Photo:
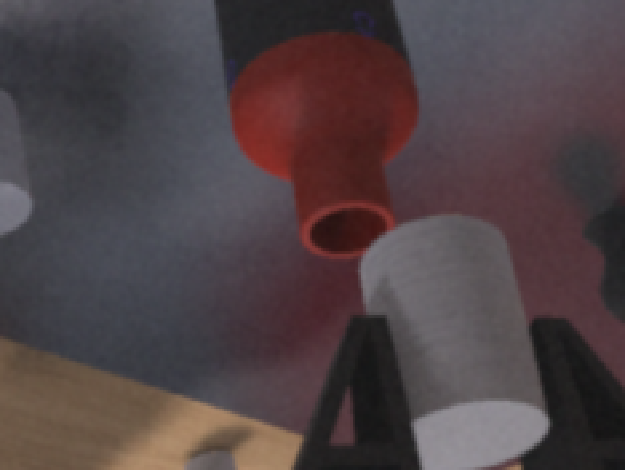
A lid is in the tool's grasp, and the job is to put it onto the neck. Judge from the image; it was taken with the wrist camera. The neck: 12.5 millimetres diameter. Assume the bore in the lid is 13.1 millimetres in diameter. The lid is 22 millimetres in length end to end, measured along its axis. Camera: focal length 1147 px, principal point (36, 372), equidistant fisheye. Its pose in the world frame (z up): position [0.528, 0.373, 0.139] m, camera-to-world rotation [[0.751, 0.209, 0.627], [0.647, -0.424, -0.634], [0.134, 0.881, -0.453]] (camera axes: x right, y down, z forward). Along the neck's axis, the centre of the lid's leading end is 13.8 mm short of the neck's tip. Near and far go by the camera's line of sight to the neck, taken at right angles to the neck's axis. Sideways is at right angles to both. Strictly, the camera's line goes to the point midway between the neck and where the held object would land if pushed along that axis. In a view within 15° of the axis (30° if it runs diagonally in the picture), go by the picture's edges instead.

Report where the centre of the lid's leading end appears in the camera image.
(433, 258)

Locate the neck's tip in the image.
(348, 231)

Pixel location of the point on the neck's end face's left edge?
(301, 240)

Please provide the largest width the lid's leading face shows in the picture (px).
149 px

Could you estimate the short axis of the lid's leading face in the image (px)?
82 px

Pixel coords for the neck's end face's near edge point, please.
(341, 203)

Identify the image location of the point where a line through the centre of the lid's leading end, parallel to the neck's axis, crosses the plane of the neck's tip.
(411, 163)

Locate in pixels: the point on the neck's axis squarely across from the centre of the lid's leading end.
(364, 323)

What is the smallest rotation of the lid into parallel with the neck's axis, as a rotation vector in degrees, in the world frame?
[0, 0, 0]

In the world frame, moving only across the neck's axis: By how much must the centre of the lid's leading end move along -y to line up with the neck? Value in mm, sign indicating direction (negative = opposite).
14

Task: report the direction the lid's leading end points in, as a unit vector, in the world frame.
[0.12, 0.07, -0.99]

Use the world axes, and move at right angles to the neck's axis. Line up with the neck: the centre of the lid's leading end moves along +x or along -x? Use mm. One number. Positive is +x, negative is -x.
6

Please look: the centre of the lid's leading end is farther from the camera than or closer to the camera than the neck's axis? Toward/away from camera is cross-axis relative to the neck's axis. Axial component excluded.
Closer

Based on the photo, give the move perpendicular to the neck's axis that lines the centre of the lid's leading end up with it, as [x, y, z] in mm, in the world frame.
[5.7, -13.8, -0.2]
